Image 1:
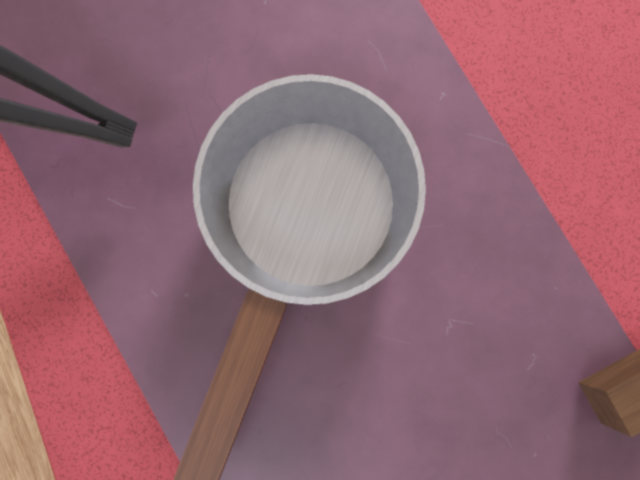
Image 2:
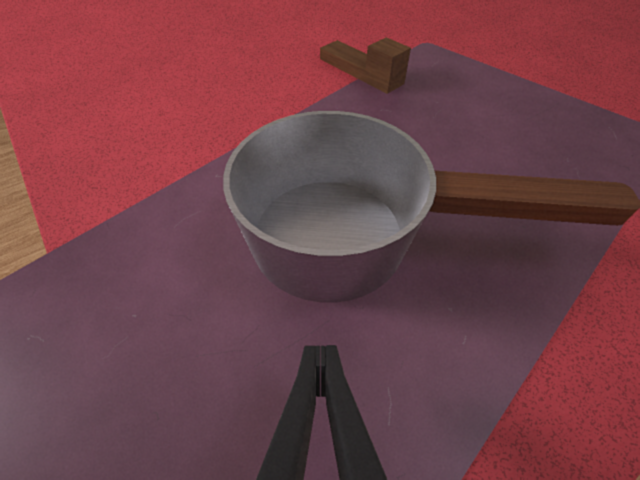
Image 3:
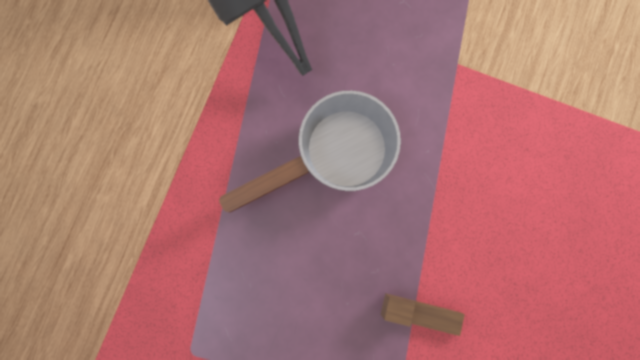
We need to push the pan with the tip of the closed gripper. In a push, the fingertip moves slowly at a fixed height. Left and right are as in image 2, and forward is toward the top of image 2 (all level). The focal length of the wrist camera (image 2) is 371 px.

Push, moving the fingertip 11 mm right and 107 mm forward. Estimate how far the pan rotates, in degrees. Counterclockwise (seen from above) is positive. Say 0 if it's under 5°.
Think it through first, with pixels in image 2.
The push goes from [320, 360] to [338, 193].
In image 2, it goes mostly up.
The center of mass is at [340, 213]. Projected to the push's height, it's at [341, 192].
The push's line passes through the center of mass.
Pushing up, through the center of mass, slides it with almost no turn.
Answer: 0
